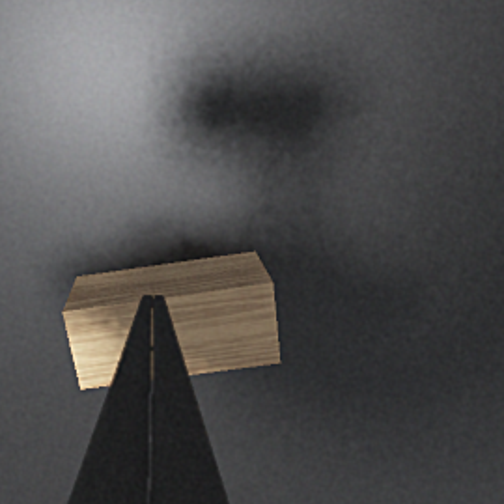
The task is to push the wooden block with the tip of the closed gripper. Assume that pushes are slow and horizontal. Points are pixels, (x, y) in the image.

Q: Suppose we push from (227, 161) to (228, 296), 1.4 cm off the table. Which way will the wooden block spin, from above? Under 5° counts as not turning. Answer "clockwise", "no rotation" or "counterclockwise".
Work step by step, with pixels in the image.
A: In the image, it goes mostly down.
The center of mass is at (172, 317). Projected to the push's height, it's at (171, 313).
The push's line passes right of the center of mass.
Pushing down, right of the center of mass, turns it clockwise.
Answer: clockwise
